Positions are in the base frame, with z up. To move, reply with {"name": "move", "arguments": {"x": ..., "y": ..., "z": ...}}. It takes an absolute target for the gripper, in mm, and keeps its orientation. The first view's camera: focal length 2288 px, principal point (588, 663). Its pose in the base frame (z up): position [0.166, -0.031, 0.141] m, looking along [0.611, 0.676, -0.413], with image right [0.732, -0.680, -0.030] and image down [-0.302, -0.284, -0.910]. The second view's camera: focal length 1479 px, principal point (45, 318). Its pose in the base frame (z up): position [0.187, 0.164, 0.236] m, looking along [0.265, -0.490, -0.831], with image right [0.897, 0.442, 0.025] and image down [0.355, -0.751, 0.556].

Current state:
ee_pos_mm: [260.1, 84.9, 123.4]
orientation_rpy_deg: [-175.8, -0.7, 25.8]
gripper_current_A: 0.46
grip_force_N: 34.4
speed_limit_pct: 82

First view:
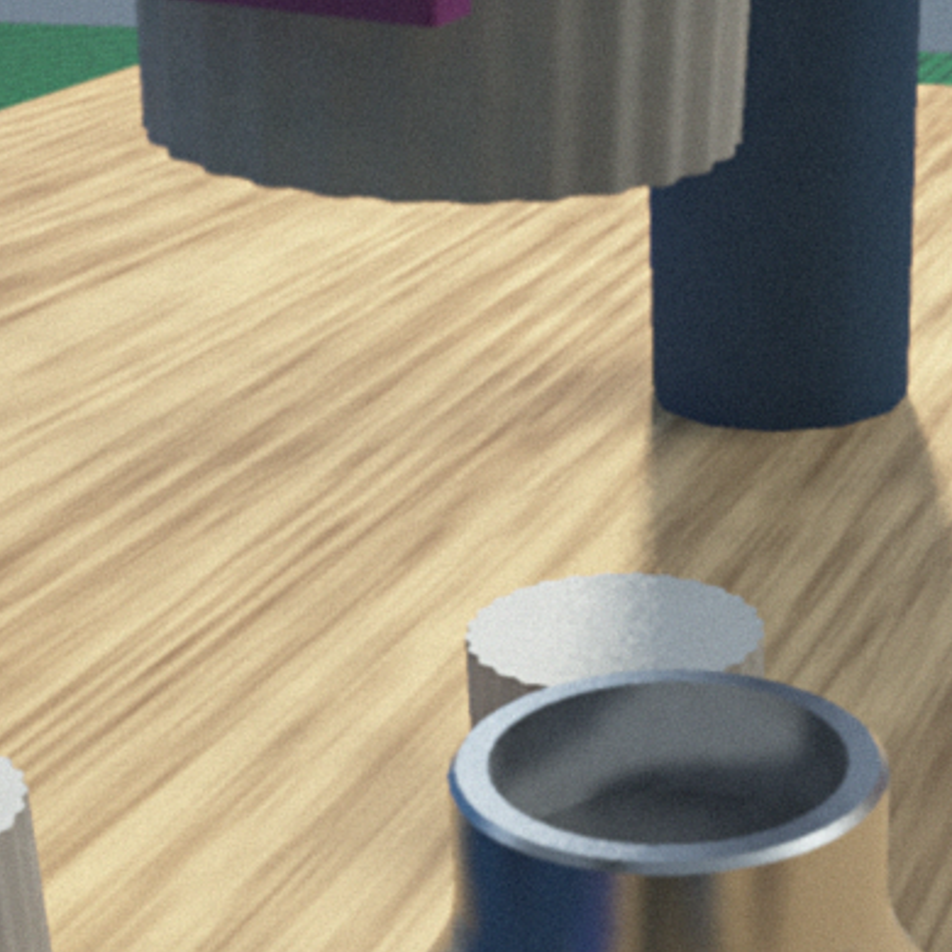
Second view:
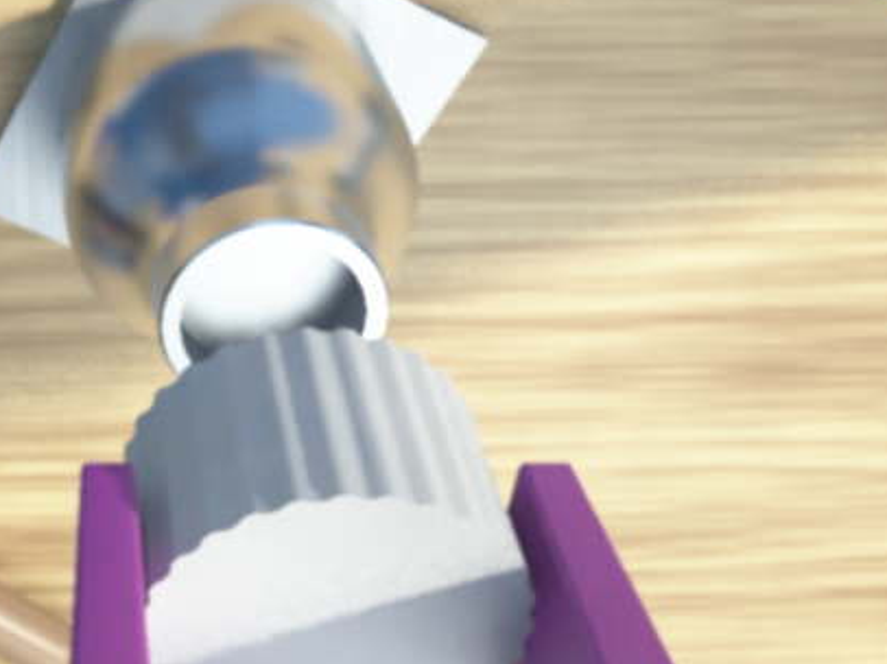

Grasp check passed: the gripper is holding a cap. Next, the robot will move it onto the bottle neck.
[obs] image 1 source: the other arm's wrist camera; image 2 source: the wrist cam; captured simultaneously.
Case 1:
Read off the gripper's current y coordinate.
84.9

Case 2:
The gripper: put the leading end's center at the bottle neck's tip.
{"name": "move", "arguments": {"x": 270.8, "y": 76.2, "z": 76.7}}
